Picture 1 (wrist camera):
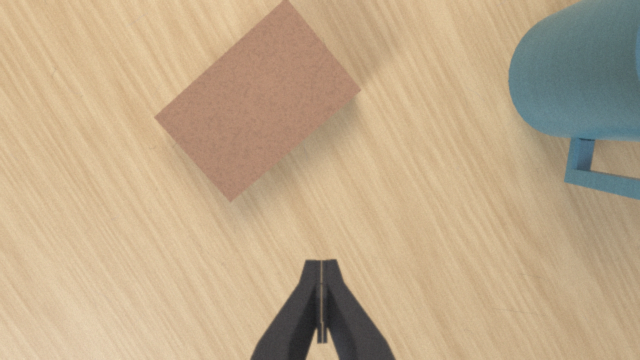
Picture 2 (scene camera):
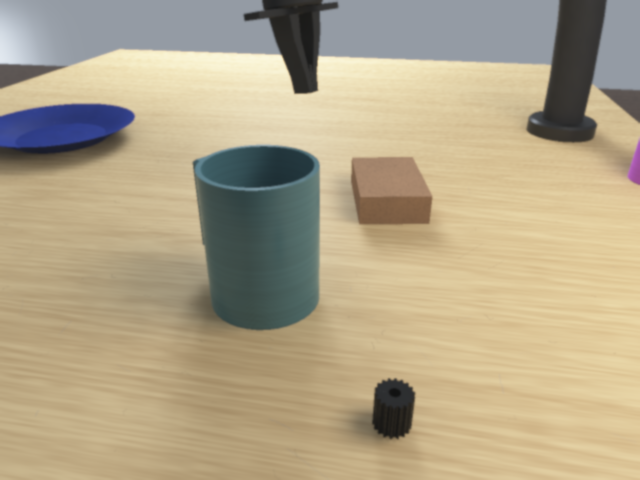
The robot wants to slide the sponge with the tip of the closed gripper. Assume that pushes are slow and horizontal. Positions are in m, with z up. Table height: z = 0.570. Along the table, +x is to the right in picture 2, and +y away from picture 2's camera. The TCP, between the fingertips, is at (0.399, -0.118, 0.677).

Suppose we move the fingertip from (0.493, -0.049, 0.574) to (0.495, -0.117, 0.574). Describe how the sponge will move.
It slides, and turns clockwise by about 10° (seen from above).
